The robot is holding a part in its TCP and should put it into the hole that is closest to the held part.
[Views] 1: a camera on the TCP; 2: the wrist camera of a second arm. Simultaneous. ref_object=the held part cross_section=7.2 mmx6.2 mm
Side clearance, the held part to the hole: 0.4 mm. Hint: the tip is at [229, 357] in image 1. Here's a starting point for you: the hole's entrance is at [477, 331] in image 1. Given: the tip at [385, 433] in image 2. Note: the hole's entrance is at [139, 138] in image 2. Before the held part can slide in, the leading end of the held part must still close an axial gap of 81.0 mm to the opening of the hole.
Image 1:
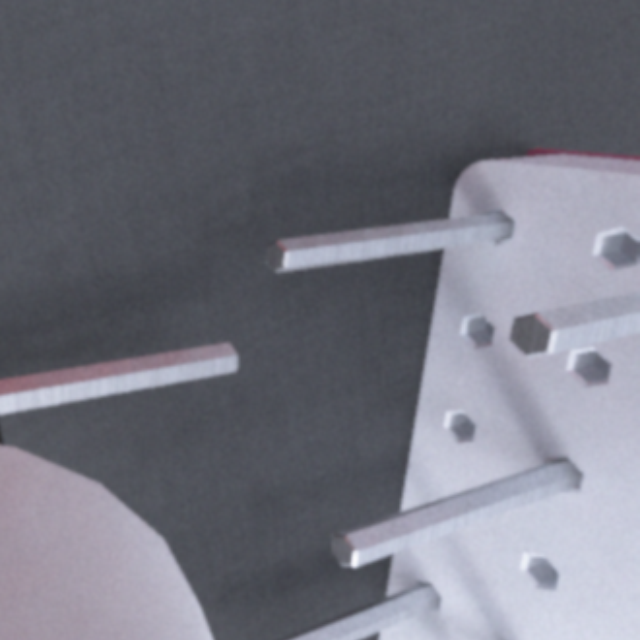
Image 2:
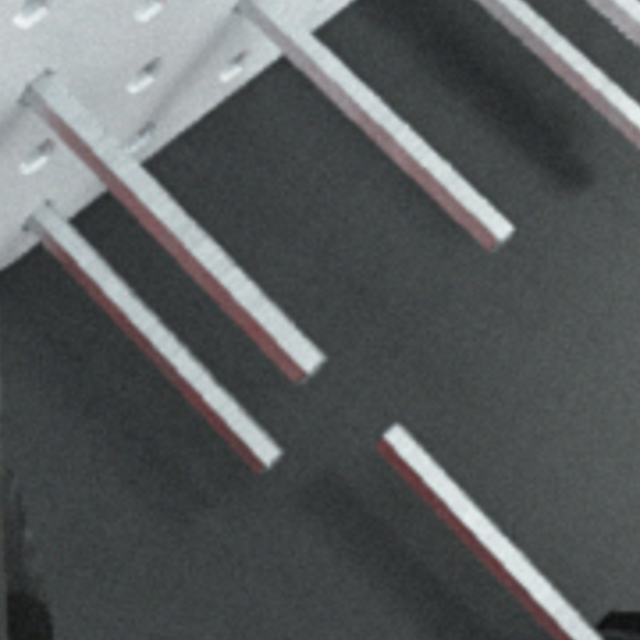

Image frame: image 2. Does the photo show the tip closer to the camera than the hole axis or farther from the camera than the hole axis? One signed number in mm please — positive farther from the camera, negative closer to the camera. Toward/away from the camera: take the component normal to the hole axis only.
-2
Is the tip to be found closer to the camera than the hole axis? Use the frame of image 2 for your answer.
Yes
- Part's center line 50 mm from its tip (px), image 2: [567, 626]
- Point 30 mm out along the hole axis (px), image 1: [395, 348]
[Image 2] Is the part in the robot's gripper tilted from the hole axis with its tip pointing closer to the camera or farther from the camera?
Closer
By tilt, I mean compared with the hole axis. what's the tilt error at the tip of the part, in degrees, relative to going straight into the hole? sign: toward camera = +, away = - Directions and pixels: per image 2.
+2°
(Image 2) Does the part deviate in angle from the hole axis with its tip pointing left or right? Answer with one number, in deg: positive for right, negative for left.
1
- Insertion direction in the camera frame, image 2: [-0.65, -0.71, 0.27]
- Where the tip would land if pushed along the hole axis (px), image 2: [116, 156]
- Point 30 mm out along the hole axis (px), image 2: [234, 236]
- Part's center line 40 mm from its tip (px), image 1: [61, 386]
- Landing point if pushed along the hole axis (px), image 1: [481, 308]
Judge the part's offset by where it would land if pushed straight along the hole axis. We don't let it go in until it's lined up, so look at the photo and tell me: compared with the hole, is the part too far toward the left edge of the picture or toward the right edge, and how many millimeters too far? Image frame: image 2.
Toward the left edge, 6 mm
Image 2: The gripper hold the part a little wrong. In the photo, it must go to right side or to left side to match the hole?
Right side
